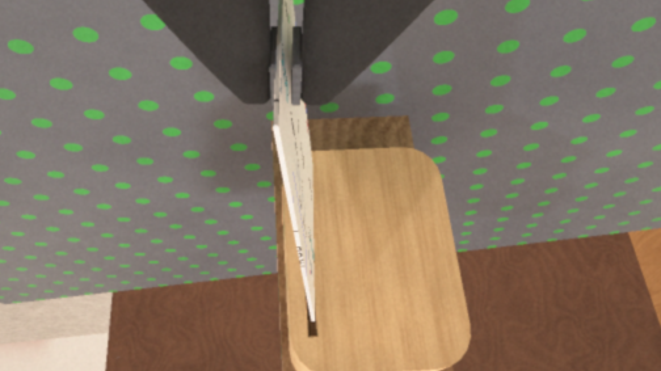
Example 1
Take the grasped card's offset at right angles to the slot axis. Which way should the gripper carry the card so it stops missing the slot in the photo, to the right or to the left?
It should carry it to the left.
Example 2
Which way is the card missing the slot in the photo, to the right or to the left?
It's missing it to the right.
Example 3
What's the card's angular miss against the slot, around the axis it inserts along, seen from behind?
3 degrees clockwise
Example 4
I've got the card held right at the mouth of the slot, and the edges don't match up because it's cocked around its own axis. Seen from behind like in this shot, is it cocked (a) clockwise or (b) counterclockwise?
a
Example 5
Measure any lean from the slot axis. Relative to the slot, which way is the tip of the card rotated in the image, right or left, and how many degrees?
Right, 8 degrees
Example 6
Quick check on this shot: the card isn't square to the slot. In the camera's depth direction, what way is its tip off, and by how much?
Toward the camera, 10°
